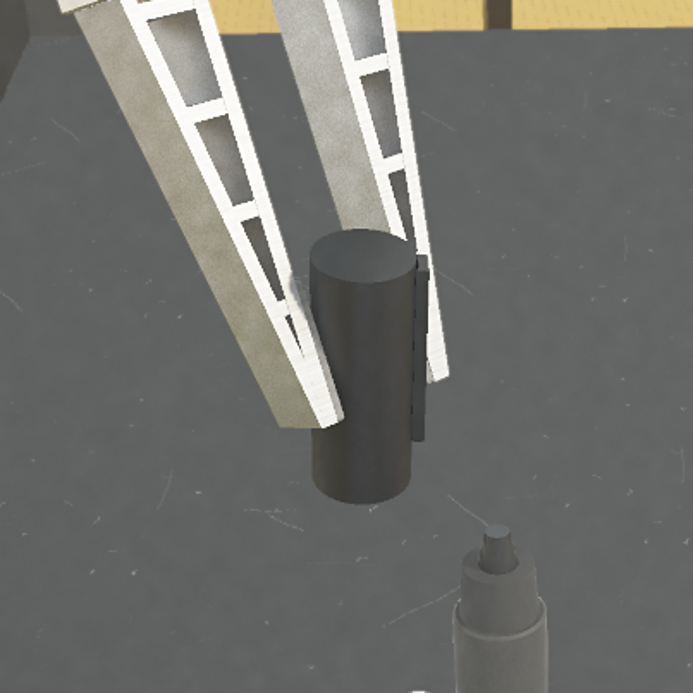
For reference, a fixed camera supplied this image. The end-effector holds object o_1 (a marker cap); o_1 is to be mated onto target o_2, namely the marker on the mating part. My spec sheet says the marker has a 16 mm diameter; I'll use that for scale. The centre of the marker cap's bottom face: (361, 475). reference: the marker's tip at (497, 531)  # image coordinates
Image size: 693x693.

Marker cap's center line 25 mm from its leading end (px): (362, 372)
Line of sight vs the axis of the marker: 56 degrees
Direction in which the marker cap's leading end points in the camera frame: [-0.12, 0.79, 0.60]
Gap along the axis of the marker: 3.1 mm
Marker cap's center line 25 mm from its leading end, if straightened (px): (353, 366)
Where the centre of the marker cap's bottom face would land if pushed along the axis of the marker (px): (362, 488)
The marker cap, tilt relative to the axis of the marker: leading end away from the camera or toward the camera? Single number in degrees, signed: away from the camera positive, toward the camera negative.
5
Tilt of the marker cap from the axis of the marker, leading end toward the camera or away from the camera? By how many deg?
Away, 5 degrees
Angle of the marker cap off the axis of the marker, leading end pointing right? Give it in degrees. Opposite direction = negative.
-4
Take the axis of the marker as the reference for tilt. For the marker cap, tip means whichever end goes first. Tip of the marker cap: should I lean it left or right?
Right.
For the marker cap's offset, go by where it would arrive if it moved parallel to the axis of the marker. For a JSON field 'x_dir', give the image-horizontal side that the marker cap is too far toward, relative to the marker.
left
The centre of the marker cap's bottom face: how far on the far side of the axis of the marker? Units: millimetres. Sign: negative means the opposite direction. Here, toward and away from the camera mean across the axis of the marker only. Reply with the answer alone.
18.0
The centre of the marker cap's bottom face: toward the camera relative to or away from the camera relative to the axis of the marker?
Away
